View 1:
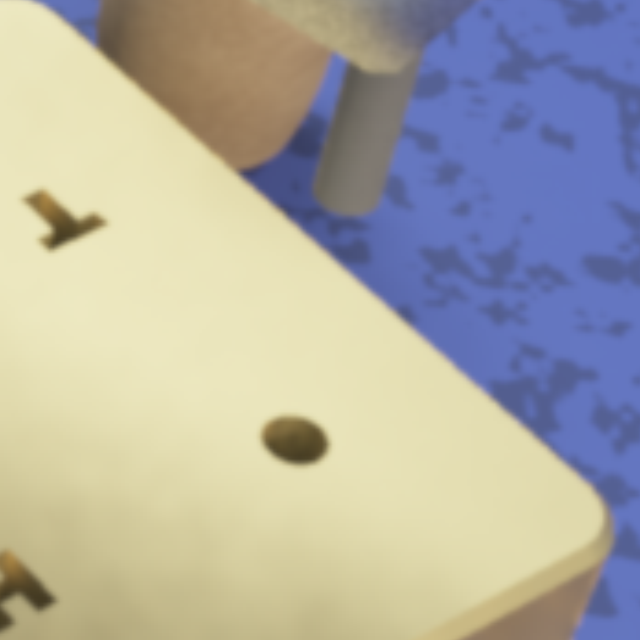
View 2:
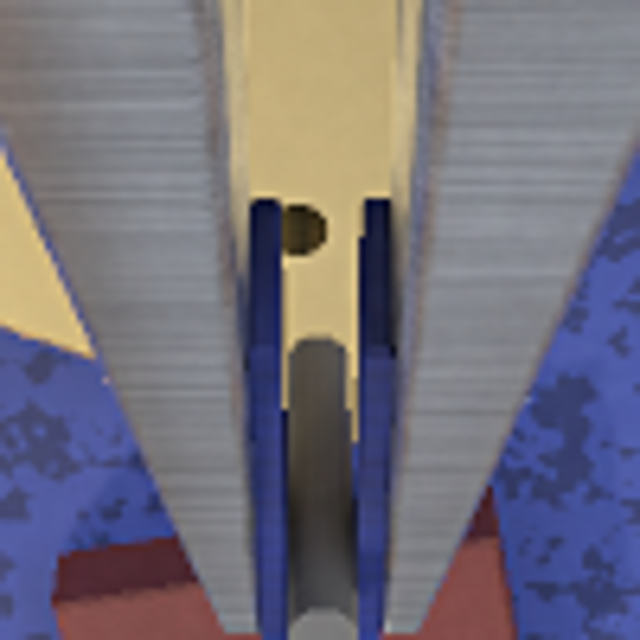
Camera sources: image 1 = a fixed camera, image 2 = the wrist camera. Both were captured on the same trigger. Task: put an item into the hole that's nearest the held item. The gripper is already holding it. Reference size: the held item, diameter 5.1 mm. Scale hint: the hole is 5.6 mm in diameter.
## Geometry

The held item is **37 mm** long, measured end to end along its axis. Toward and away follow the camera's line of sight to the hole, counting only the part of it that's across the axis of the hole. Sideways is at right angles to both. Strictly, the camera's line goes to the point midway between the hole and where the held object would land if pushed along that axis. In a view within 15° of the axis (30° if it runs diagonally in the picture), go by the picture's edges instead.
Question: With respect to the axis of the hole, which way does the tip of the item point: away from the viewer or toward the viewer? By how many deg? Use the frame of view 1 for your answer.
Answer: 0°
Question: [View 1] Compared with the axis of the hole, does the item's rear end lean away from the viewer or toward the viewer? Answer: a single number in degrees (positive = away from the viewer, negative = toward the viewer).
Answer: 0
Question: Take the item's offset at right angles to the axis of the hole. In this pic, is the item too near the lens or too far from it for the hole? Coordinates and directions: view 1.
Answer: Too far
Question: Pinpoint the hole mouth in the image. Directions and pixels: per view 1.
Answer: (295, 440)
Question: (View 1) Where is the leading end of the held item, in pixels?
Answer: (346, 193)
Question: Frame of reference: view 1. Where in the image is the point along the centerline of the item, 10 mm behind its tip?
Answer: (374, 95)
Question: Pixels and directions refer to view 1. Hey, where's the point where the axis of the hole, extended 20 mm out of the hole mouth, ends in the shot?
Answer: (346, 268)
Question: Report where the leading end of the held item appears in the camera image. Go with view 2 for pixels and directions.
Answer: (318, 360)
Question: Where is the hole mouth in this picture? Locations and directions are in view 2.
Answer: (297, 230)
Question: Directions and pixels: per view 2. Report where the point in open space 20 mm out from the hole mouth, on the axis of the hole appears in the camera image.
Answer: (297, 346)
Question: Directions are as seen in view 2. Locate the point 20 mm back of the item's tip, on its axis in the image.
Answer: (320, 500)
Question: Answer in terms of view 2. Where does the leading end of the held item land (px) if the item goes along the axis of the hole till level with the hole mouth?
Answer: (317, 211)
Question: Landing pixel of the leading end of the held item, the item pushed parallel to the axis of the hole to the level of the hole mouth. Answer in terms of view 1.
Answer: (281, 416)
